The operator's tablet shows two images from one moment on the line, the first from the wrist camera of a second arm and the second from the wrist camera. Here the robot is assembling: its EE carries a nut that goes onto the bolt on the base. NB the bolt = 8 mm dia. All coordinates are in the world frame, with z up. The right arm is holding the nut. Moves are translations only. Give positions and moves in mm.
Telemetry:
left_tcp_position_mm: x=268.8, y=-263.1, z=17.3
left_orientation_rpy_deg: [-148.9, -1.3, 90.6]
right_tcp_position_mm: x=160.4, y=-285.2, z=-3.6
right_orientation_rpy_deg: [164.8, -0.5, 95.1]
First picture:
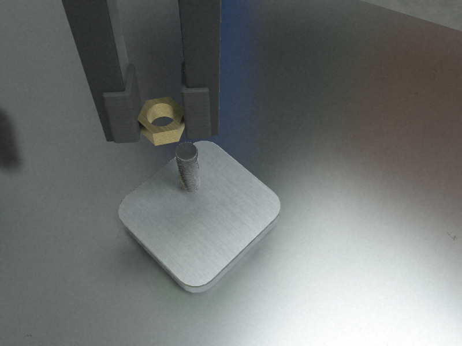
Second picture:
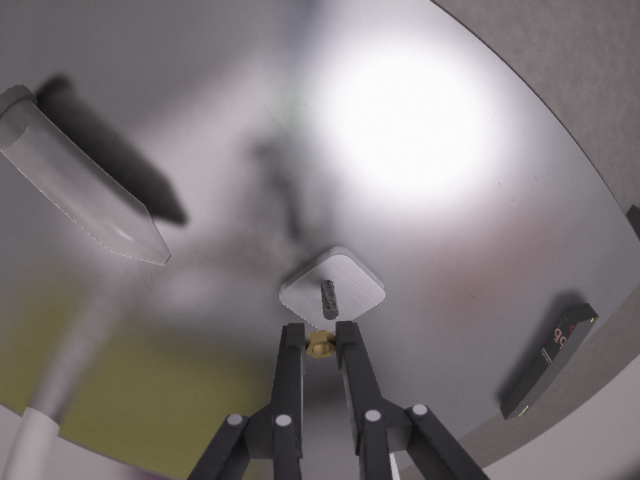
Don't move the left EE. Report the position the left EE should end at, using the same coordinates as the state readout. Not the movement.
x=268.8, y=-263.1, z=17.3
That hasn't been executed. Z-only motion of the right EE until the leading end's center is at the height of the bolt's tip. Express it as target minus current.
x=0.0, y=0.0, z=-14.5
